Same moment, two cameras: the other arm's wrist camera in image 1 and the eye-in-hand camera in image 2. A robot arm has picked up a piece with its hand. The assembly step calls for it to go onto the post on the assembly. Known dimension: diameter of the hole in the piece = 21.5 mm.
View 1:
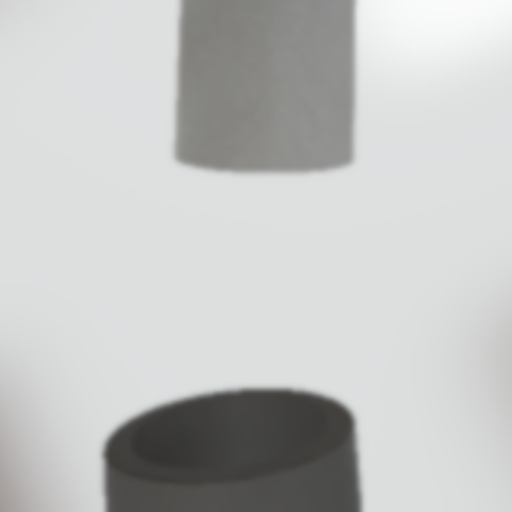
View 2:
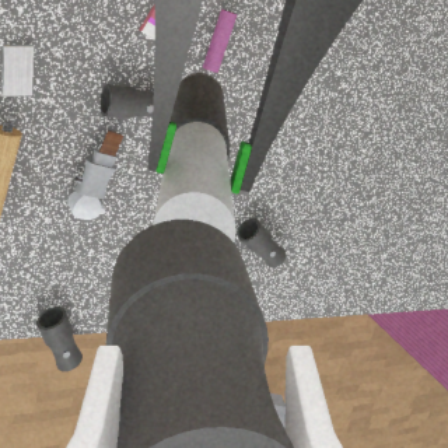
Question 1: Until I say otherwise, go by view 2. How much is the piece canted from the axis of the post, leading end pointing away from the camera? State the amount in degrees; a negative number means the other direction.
0

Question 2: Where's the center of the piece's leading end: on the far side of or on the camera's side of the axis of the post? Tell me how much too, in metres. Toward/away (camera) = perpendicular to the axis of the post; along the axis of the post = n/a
0.0018 m to the camera's side

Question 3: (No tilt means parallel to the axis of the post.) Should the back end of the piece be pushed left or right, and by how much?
Left, 6°

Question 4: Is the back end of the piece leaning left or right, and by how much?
Right, 6°
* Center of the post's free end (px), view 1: (264, 157)
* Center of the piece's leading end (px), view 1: (230, 429)
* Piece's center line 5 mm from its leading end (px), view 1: (233, 480)
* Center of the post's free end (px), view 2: (194, 231)
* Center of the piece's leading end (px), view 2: (179, 281)
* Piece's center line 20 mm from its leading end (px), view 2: (187, 341)
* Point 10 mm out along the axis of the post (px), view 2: (193, 250)
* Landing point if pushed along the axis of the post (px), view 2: (184, 224)
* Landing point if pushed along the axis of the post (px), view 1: (238, 159)

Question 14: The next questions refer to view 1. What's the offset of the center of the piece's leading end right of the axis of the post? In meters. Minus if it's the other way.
-0.0029

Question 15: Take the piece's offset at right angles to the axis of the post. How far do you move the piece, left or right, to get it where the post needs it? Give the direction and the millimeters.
2.9 mm right

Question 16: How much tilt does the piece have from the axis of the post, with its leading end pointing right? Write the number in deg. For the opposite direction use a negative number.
-6

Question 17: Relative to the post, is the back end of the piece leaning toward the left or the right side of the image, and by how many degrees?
Toward the right side, 6 degrees
